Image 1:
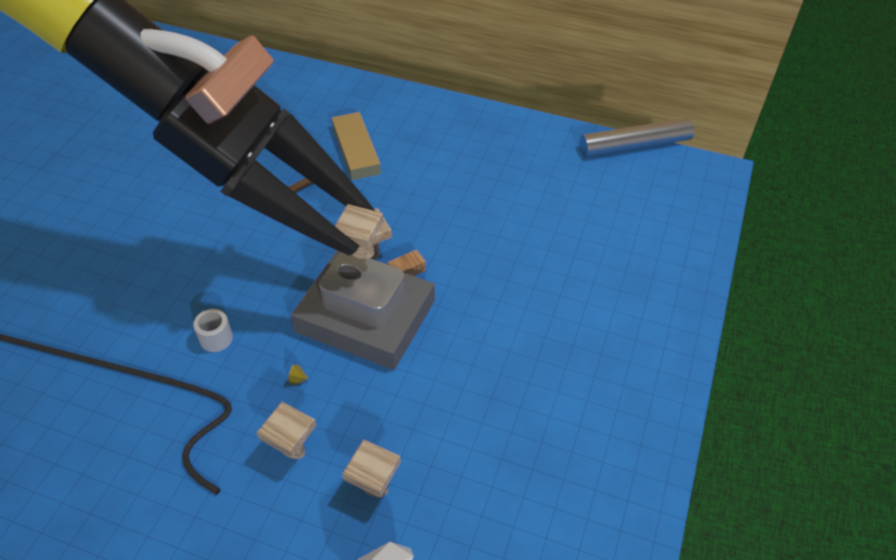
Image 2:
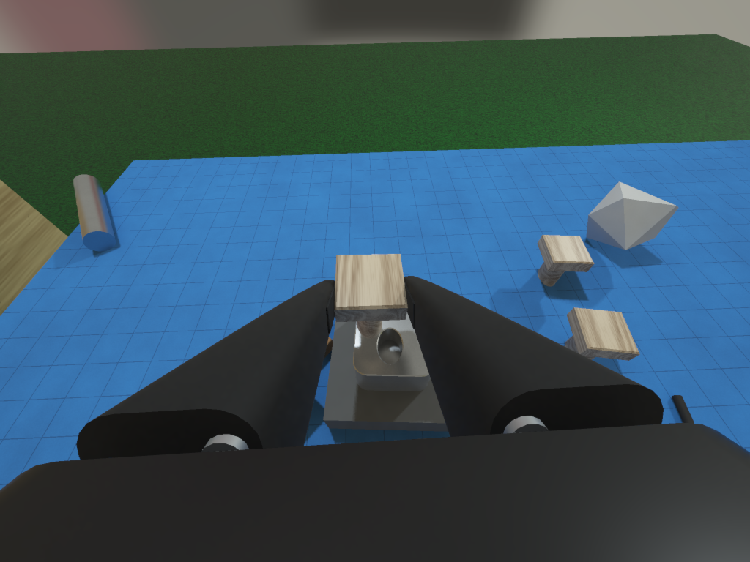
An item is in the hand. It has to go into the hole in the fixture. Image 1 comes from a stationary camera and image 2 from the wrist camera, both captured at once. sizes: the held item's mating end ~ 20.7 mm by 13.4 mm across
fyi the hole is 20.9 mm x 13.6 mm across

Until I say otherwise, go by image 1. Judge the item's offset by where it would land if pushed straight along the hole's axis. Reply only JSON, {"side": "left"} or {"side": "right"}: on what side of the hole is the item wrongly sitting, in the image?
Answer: {"side": "right"}

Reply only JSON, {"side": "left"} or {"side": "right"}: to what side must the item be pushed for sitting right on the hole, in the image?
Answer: {"side": "left"}

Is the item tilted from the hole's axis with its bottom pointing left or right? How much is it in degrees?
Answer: 1 degree right

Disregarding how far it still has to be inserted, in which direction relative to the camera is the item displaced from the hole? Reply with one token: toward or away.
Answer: away

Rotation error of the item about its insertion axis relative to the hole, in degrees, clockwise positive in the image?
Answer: -5

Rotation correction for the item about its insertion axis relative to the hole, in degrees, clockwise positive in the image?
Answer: +5

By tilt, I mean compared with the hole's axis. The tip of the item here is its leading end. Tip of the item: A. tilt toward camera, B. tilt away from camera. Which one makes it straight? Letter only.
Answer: A
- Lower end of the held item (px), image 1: x=361, y=251
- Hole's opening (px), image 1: x=349, y=271
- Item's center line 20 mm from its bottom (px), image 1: x=359, y=234
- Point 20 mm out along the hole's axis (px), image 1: x=346, y=255
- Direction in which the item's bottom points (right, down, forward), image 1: [0.01, 0.61, 0.79]
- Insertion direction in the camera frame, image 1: [-0.01, 0.63, 0.77]
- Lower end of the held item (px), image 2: x=369, y=320
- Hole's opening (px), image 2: x=390, y=345
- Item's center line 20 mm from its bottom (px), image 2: x=369, y=299
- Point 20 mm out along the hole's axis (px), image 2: x=391, y=327
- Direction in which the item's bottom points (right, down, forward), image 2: [-0.02, 0.60, 0.80]
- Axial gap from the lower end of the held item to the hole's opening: 15.7 mm
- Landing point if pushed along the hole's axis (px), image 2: x=370, y=334
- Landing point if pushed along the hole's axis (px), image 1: x=362, y=264

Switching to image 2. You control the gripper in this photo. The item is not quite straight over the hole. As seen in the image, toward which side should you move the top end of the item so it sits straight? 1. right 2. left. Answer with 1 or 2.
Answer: 2

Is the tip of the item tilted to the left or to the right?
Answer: The tip is tilted to the left.
